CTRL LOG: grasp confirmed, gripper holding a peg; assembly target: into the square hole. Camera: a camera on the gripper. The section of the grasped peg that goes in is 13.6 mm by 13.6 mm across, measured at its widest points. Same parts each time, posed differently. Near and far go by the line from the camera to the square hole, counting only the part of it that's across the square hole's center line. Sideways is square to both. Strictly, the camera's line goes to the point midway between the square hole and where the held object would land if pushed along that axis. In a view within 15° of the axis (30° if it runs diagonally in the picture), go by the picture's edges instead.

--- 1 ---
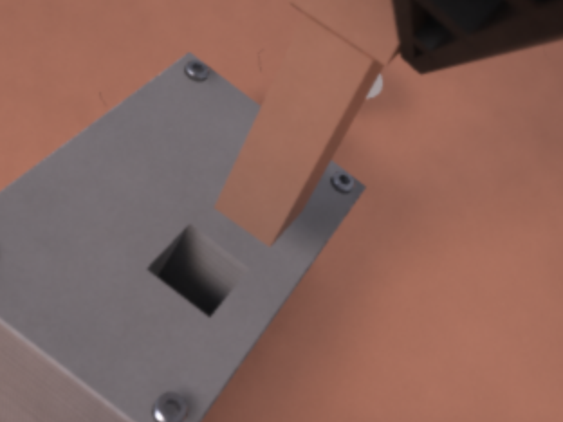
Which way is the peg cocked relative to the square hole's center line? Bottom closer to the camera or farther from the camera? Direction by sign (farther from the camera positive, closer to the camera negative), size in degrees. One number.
-3

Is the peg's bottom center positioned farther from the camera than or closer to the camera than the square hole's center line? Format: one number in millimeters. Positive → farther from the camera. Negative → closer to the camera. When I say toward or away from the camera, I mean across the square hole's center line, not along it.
11.0
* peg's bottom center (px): [258, 210]
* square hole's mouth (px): [199, 268]
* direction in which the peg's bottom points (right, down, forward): [-0.41, 0.71, 0.57]

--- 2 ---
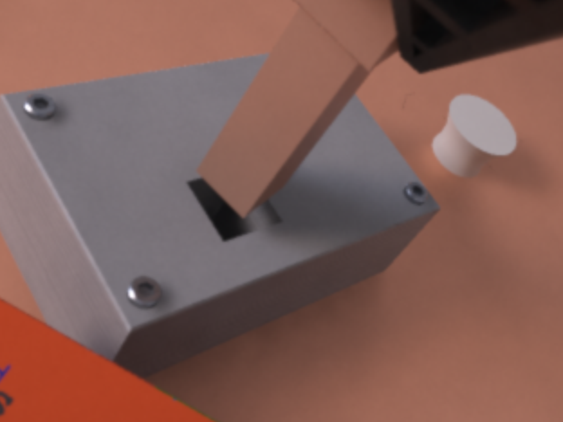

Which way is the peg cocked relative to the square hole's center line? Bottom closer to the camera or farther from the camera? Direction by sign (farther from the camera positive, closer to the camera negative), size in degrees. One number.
2

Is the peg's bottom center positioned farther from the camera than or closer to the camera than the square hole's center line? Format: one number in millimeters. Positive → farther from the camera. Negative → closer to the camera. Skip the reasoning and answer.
1.6
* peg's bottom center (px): [240, 180]
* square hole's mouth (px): [235, 202]
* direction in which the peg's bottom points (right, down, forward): [-0.49, 0.60, 0.64]

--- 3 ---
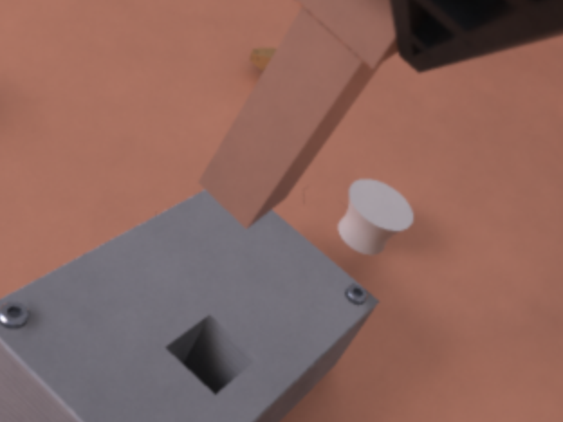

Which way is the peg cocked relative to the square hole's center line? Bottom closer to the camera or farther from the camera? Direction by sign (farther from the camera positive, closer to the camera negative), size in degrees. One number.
7

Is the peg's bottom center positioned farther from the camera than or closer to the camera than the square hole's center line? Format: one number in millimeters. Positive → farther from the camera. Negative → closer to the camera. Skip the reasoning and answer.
4.3
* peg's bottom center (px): [242, 191]
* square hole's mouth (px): [212, 352]
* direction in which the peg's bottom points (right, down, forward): [-0.48, 0.64, 0.60]

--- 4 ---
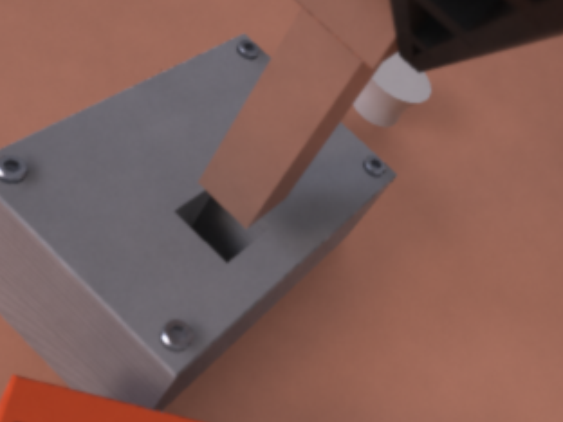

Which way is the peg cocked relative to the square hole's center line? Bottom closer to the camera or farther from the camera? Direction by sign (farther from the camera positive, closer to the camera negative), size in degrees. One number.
0

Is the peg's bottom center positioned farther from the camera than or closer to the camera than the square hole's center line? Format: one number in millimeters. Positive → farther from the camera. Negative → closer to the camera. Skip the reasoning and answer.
0.0
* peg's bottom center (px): [242, 191]
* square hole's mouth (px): [223, 219]
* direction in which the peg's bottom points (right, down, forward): [-0.48, 0.64, 0.60]

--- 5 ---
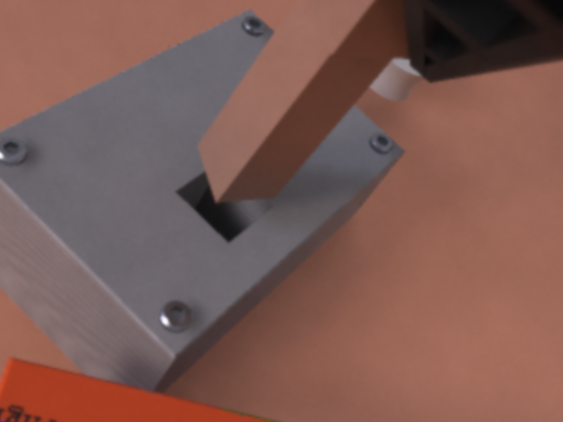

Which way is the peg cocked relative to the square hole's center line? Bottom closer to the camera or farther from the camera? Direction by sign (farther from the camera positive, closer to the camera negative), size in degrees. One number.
1

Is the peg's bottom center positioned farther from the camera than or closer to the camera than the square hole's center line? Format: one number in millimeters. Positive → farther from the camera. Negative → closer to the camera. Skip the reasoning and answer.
1.7
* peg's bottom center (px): [235, 172]
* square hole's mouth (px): [226, 199]
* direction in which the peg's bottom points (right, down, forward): [-0.51, 0.56, 0.65]

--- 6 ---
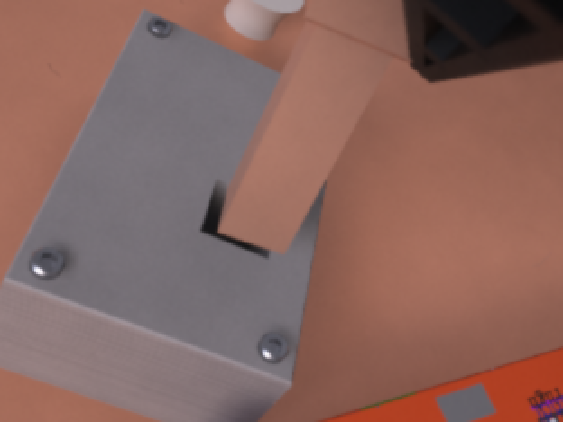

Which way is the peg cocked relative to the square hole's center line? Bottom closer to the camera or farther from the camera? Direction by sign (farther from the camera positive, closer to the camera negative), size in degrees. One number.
-7

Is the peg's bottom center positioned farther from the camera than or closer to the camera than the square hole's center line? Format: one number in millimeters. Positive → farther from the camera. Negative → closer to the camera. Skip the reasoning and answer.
-9.3
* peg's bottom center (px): [254, 221]
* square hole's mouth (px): [241, 217]
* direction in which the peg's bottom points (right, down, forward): [-0.42, 0.75, 0.51]

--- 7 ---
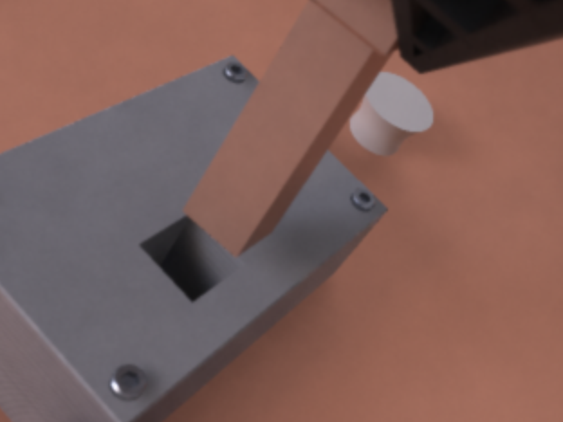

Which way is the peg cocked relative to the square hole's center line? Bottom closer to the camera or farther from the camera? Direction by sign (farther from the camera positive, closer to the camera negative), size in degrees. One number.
-13

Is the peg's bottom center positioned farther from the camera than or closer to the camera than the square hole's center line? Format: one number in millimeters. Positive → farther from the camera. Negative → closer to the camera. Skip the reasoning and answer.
2.4
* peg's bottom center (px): [227, 222]
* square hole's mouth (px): [193, 254]
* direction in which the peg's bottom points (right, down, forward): [-0.52, 0.75, 0.42]

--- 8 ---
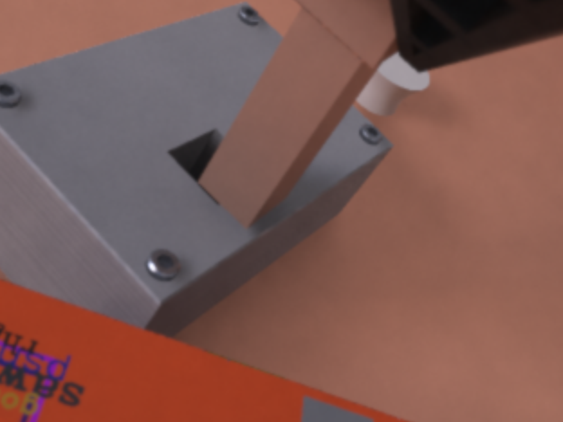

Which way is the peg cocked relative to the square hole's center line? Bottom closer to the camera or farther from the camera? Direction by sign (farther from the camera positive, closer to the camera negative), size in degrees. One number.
3

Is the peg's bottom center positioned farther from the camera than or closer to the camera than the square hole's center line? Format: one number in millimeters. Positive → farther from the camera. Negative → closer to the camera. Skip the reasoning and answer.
-4.4
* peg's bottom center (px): [242, 191]
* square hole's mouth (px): [217, 165]
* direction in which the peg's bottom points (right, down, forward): [-0.48, 0.64, 0.60]
